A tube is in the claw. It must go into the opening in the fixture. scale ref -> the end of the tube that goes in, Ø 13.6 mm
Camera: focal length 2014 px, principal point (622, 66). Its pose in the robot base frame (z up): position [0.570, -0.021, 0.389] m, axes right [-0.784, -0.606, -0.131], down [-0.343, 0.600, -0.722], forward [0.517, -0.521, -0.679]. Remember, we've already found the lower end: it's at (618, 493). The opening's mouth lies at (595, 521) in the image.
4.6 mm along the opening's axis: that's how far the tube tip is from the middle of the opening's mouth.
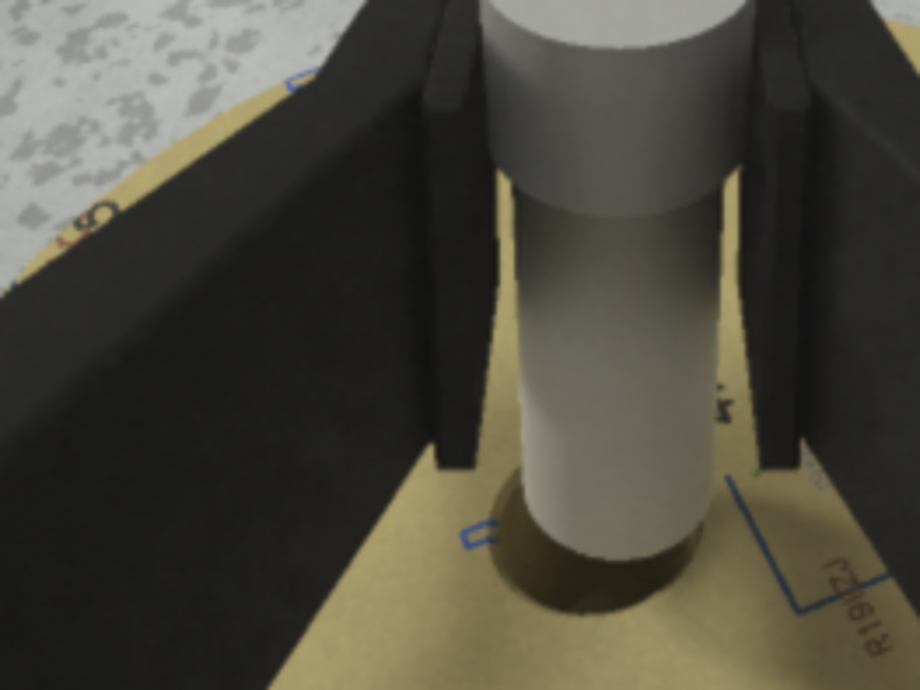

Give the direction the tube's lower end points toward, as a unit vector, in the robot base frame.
[0.03, 0.17, -0.98]
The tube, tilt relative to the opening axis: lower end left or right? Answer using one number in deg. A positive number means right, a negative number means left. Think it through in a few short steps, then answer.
Lower end at (618, 493)
30 mm back along its center line: (618, 169)
If it were straight, that would be at (554, 211)
The difference has a component of 72.7 px right
At about 16.03 px/mm, that's 72.7 / 16.03 = 4.5 mm
Its upper end leans asin(4.5 / 30) = 9° that way, so its lower end points left
Answer: -9
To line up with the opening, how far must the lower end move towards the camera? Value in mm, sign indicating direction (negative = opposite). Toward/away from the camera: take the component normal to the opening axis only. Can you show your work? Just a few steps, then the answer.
Lower end at (618, 493), opening at (595, 521)
Gap along the axis ≈ 4.6 mm
Pushed straight in, it lands at (627, 529)
Its miss has a component of 15.3 px towards the camera
Scale that way ≈ 11.44 px/mm
Offset = 15.3 / 11.44 = 1.3 mm
Answer: -1.3
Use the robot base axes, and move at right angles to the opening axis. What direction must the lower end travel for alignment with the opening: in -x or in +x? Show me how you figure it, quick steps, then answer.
Move right ≈ -2.1 mm, along [-0.65, -0.76, 0.00]
Move away from the camera ≈ 1.3 mm, along [0.76, -0.65, 0.00]
x: -2.1 × -0.65 + 1.3 × 0.76 = 2.4 mm
Answer: +x
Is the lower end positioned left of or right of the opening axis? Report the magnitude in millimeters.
2.1 mm right
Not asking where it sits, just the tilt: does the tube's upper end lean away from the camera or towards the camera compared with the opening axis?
Away
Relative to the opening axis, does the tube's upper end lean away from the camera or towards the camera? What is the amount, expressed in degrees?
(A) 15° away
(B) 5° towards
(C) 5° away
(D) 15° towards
C
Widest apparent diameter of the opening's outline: 202 px
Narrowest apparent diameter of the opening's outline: 168 px
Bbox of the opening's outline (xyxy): [496, 439, 695, 610]
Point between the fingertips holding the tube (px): (618, 126)
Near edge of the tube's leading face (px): (636, 558)
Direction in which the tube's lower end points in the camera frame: [0.00, 0.80, 0.59]
